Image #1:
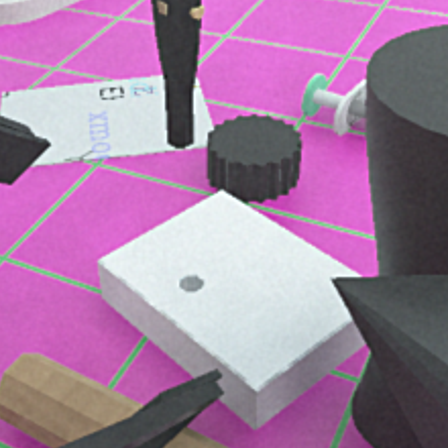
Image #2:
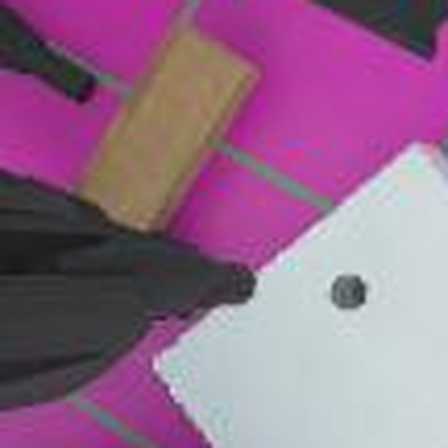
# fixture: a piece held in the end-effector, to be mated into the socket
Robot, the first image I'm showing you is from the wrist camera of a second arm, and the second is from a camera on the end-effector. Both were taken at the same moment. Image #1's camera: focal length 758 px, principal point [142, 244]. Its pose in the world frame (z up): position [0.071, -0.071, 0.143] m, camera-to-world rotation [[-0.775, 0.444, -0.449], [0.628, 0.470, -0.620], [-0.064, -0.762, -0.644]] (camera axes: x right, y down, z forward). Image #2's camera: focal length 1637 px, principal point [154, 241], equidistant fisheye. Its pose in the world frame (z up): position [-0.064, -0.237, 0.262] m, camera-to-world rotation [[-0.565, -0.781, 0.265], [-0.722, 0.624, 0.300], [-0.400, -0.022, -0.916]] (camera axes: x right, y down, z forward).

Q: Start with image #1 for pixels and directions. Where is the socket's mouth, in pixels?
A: [191, 283]
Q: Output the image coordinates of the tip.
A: [180, 141]
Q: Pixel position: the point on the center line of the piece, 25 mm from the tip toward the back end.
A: [176, 28]
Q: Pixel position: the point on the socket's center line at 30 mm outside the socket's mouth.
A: [188, 185]
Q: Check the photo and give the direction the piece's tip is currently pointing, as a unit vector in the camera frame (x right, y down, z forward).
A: [0.06, 0.76, 0.64]
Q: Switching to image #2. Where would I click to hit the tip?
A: [237, 284]
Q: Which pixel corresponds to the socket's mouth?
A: [347, 292]
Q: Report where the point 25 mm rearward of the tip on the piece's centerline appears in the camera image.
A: [163, 284]
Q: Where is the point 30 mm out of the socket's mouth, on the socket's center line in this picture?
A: [286, 293]
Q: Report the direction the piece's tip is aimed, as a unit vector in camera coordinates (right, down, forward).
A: [0.40, 0.02, 0.92]
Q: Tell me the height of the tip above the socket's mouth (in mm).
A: 43.2 mm
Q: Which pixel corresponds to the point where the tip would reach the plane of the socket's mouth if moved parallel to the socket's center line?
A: [333, 283]
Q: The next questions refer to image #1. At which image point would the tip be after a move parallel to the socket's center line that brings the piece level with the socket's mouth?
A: [186, 290]
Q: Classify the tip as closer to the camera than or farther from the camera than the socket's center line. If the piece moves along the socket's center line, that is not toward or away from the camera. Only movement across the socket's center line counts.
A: closer
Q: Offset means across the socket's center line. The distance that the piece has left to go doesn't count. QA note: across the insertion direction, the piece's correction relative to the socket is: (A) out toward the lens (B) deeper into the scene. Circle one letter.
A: B
